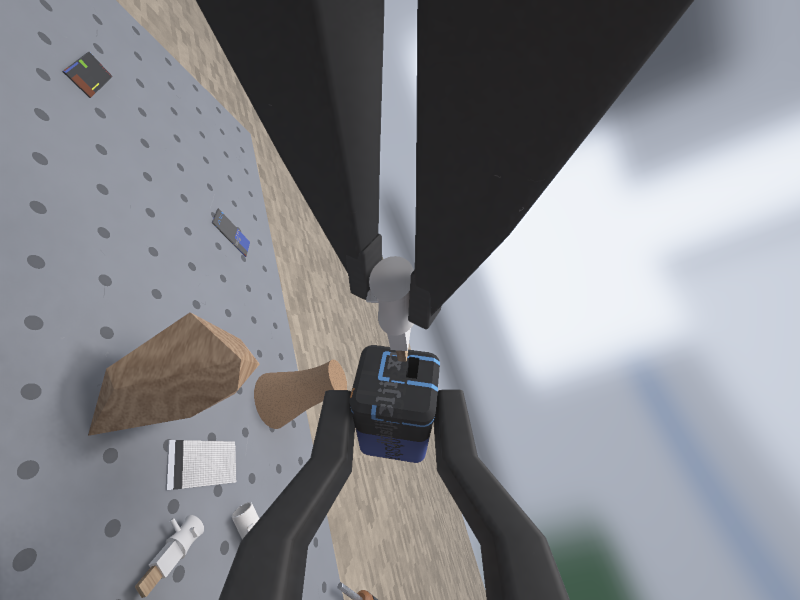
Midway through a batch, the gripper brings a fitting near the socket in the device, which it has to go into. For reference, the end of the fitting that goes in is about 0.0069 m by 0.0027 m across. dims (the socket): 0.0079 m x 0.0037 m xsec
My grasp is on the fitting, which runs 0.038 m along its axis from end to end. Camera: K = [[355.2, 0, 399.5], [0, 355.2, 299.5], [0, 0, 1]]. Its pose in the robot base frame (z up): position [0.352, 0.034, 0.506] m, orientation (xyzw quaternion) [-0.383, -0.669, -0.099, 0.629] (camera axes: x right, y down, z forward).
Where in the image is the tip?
(403,352)
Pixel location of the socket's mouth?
(412,367)
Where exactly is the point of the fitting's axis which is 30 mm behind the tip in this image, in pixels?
(394,296)
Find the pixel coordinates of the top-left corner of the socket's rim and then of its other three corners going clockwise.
(408,356), (419,357), (417,378), (405,377)
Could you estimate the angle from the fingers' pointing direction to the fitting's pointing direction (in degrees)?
7°
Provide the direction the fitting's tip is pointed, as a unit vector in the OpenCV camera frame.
[0.08, 0.58, 0.81]
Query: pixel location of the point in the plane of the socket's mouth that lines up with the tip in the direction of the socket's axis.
(403,362)
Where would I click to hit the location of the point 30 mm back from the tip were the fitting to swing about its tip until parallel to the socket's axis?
(406,290)
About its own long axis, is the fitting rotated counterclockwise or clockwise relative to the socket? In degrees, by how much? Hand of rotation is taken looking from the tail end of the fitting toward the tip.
counterclockwise, 1°
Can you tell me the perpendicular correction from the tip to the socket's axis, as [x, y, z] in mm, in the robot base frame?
[2.0, 1.5, 2.6]
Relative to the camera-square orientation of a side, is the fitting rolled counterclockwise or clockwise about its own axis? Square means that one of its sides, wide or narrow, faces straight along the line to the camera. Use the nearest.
clockwise
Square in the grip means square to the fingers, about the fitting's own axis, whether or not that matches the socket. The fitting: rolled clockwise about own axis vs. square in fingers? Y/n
no
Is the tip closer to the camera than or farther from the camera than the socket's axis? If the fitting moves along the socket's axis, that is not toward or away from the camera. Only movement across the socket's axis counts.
farther
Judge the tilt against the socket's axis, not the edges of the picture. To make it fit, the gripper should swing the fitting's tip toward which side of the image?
Left
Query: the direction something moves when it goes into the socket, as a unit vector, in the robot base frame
[-0.18, 0.91, -0.38]
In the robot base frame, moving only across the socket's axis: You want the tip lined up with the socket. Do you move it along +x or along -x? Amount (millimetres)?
+x, 2 mm
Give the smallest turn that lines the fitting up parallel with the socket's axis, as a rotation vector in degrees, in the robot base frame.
[-6, -2, -3]
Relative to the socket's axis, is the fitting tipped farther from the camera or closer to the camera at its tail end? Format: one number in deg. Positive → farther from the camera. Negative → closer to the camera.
-5
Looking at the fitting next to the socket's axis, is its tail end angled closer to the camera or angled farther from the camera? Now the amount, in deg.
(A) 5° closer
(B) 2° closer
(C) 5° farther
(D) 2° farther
A
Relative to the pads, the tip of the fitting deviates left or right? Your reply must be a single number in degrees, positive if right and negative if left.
3
